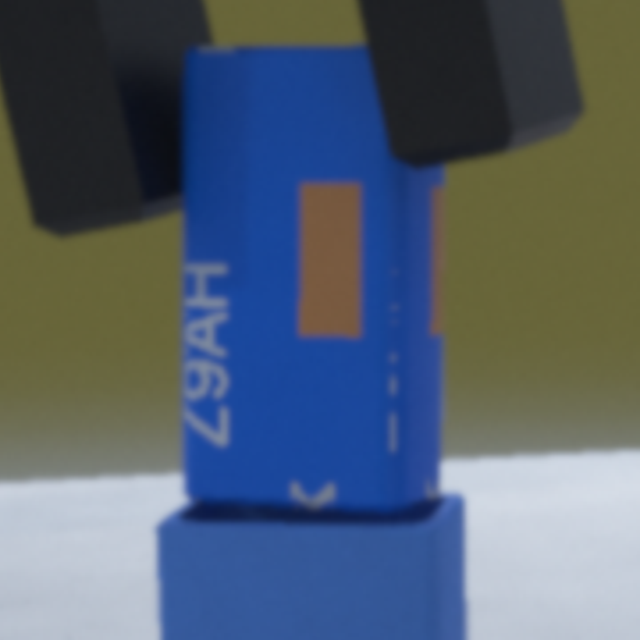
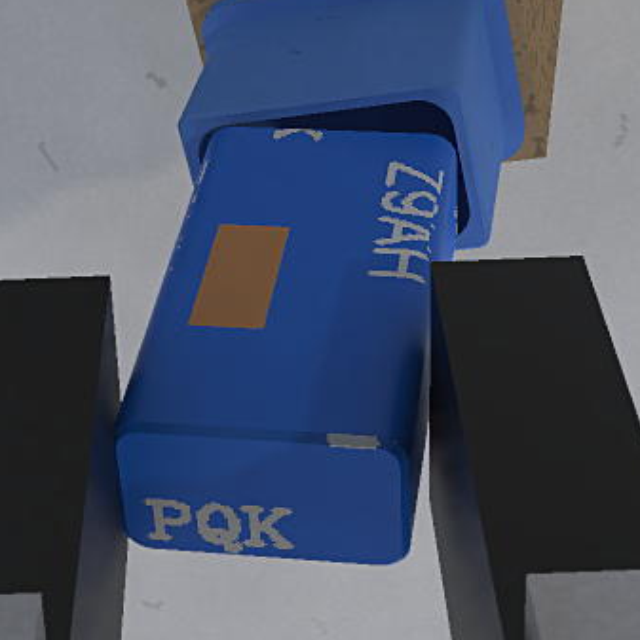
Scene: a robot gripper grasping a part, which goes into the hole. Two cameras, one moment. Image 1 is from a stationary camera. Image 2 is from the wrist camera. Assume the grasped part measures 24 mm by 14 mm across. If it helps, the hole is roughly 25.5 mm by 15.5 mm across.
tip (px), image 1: (312, 499)
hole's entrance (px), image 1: (314, 507)
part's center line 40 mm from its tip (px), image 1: (315, 101)
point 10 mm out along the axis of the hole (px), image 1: (311, 410)
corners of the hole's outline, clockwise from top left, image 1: (170, 521), (211, 490), (451, 494), (424, 525)
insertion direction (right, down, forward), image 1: [0.01, 0.98, 0.17]
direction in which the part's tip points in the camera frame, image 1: [-0.02, 1.00, 0.08]
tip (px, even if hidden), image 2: (334, 187)
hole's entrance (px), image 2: (333, 183)
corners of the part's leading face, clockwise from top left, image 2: (215, 128), (450, 136), (450, 245), (224, 235)
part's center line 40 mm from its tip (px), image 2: (269, 458)
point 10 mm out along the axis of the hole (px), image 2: (318, 233)
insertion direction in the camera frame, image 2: [0.18, -0.54, 0.82]
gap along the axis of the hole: 1 mm
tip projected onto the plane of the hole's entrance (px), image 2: (335, 183)
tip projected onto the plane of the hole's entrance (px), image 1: (312, 507)

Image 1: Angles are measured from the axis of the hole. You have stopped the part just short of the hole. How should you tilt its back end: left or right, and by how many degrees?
Left, 2°

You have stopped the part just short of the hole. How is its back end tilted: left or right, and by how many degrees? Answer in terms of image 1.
Right, 2°

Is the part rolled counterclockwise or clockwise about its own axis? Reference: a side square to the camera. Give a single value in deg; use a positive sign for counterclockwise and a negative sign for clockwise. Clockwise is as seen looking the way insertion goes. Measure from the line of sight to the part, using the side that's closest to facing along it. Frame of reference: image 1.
-23

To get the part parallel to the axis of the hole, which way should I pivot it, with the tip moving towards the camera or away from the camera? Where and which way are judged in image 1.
away

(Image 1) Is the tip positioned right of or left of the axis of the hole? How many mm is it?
0 mm

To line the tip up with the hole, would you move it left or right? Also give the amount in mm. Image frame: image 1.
0 mm

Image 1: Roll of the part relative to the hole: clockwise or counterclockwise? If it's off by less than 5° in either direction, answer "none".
clockwise
